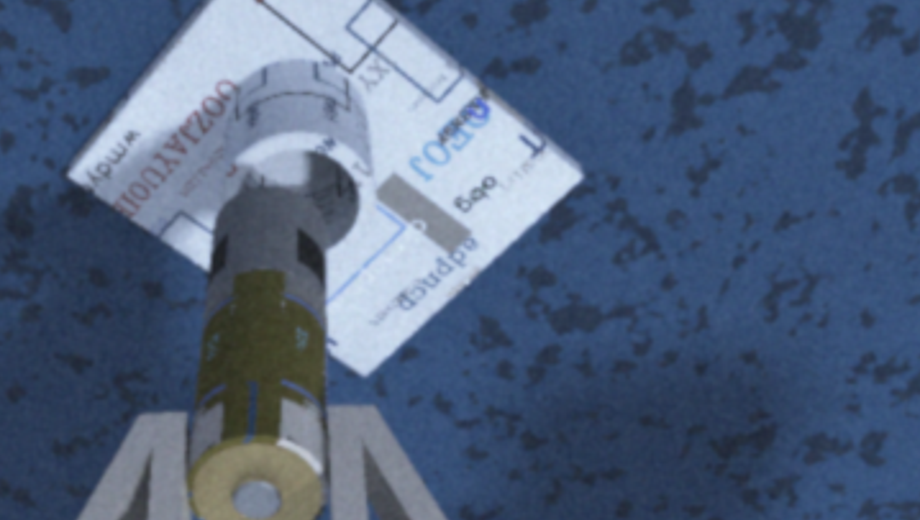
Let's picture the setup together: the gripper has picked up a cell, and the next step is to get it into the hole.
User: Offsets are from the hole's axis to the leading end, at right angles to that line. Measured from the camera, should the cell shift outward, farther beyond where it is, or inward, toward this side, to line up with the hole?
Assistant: Outward
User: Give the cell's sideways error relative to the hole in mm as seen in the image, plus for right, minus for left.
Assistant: -3.8 mm
